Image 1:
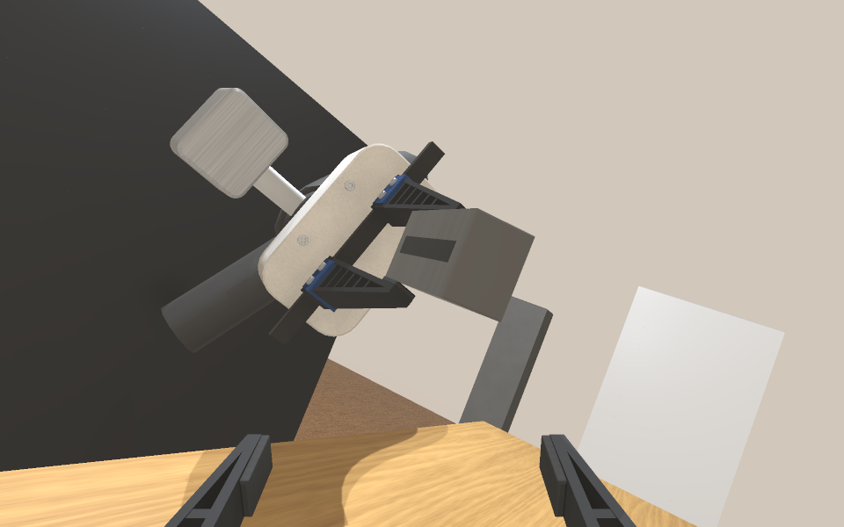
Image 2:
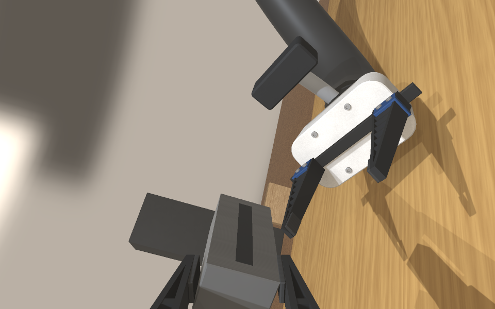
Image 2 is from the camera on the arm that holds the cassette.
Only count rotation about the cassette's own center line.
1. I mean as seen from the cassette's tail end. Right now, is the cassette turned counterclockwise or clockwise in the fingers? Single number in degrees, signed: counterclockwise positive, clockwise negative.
-17
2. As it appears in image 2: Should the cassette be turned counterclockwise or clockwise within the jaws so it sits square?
Counterclockwise
